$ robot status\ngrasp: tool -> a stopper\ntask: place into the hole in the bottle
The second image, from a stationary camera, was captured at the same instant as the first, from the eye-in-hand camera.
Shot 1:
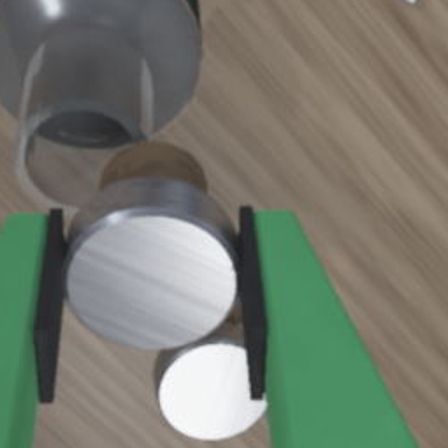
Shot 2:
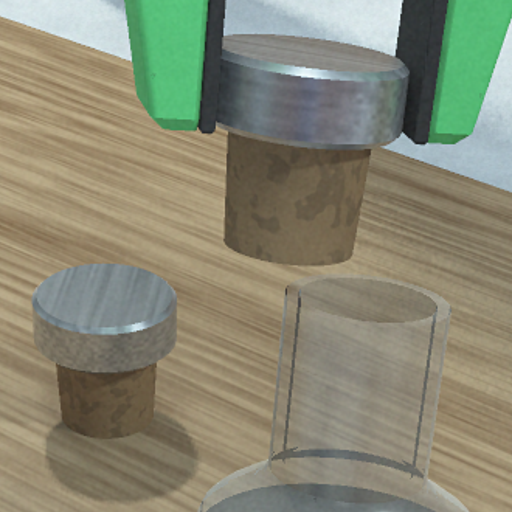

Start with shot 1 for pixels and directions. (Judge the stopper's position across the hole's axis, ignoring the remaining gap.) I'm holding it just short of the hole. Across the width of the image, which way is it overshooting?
To the right.
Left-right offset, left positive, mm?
-13.0 mm
